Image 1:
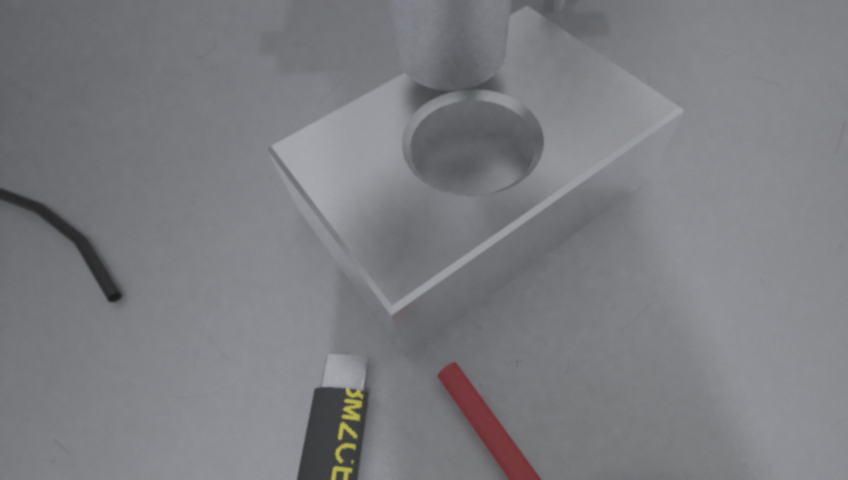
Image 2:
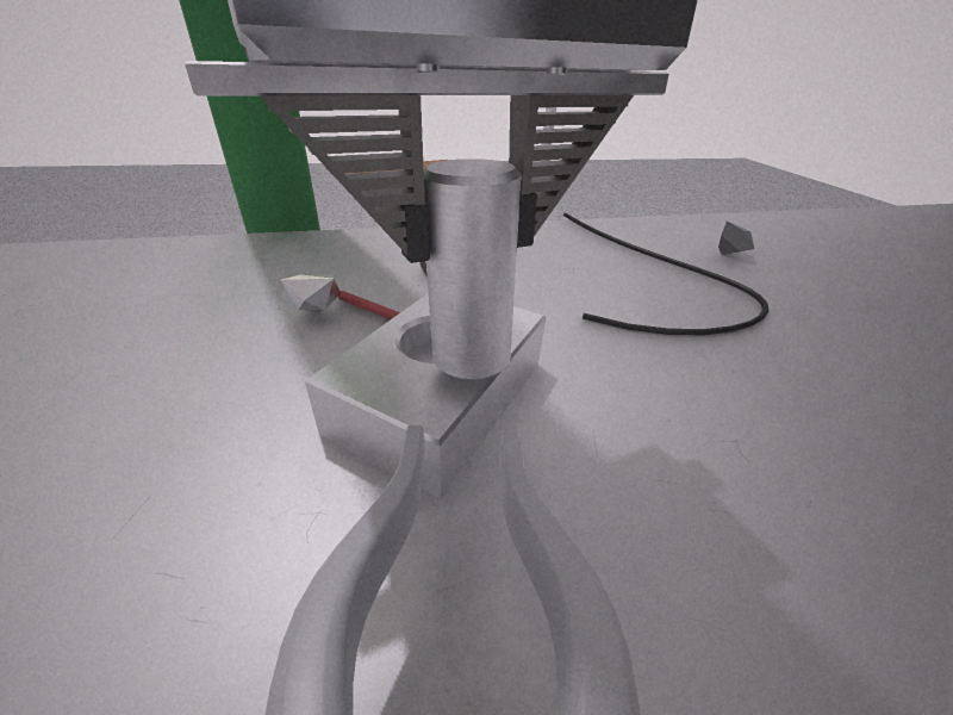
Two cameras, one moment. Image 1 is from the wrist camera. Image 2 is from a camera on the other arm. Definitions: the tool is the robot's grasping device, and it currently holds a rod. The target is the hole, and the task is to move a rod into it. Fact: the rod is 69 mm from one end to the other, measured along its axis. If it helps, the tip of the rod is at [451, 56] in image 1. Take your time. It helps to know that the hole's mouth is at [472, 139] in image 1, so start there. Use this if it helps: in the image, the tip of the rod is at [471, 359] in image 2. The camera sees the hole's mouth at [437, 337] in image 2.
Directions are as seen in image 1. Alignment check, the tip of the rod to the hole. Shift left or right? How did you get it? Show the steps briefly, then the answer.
Lower end at [451, 56], hole at [472, 139]
Gap along the axis ≈ 5.4 mm
Pushed straight in, it lands at [452, 71]
Its miss has a component of 18.6 px left
Scale that way ≈ 3.68 px/mm
Offset = 18.6 / 3.68 = 5.1 mm
Final answer: Right
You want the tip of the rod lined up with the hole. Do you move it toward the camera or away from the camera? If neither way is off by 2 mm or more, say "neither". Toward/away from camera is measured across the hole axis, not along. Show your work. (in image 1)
Image 1: lower end at [451, 56], hole at [472, 139]
Image 2: lower end at [471, 359], hole at [437, 337]
Let g be the gap along the axis, d the offset away from image 1's camera, and s the offset to the right in image 1
s ≈ -5.1 mm
In image 1 it looks 22.6 mm out along the axis: 0.68 g + 0.74 d + 0.02 s = 22.6
In image 2 it looks -8.6 mm out along the axis: 0.82 g - 0.54 d - 0.18 s = -8.6
Solving: g = 5.4 mm, d = 25.8 mm
Final answer: Toward
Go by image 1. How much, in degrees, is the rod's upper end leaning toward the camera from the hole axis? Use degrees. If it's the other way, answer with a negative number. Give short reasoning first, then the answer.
Lower end at [451, 56]
10 mm back along its center line: [451, 25]
If it were straight, that would be at [450, 23]
The difference has a component of 1.3 px toward the camera
At about 2.43 px/mm, that's 1.3 / 2.43 = 0.5 mm
Its upper end leans asin(0.5 / 10) = 3° that way, so its lower end points away from the camera
Final answer: 3
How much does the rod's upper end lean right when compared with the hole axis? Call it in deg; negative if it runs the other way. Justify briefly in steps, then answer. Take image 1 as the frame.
Lower end at [451, 56]
10 mm back along its center line: [451, 25]
If it were straight, that would be at [450, 23]
The difference has a component of 0.8 px right
At about 3.86 px/mm, that's 0.8 / 3.86 = 0.2 mm
Its upper end leans asin(0.2 / 10) = 1° that way, so its lower end points left
Final answer: 1
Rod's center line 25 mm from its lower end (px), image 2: [471, 301]
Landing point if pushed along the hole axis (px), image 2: [471, 370]
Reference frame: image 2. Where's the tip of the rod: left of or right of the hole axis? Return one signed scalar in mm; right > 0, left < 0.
14.1
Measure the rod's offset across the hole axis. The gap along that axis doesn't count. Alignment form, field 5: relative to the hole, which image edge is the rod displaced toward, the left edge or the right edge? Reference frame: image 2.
Right edge
